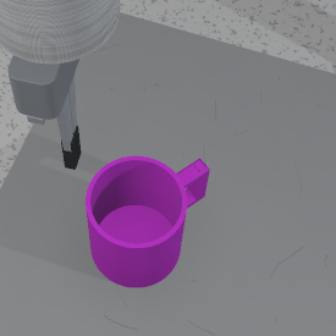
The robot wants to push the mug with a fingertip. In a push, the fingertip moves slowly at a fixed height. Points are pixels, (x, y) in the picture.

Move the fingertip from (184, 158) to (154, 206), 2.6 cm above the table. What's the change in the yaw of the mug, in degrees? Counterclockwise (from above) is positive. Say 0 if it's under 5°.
0
